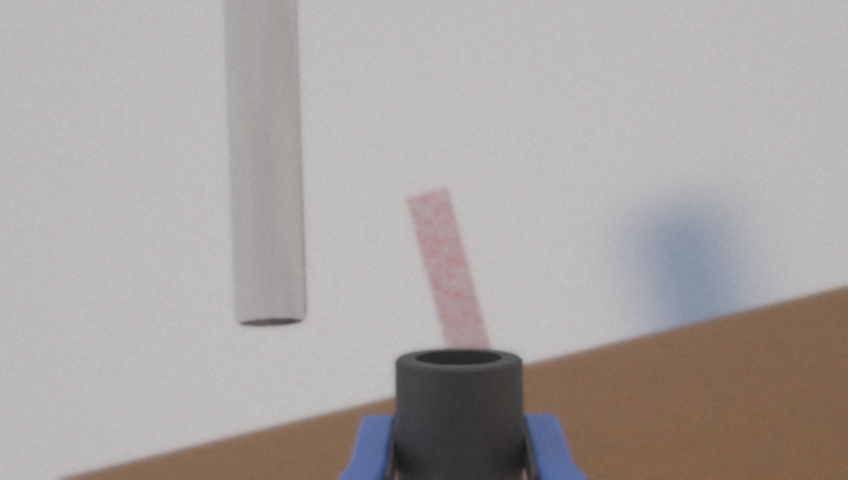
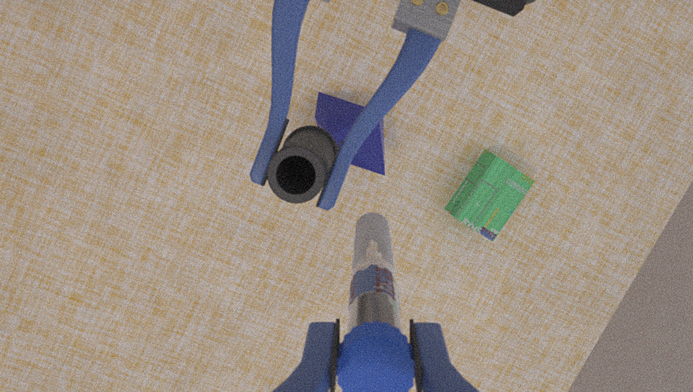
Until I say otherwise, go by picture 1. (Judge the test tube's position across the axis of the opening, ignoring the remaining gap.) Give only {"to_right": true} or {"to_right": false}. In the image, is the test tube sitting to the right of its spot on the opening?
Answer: {"to_right": false}
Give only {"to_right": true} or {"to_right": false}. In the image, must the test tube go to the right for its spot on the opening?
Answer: {"to_right": true}
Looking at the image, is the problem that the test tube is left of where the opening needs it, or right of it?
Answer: It's left of it.
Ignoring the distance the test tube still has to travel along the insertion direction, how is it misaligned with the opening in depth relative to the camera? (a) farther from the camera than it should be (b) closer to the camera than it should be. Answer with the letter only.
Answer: a
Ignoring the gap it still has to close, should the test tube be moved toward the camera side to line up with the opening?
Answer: Yes
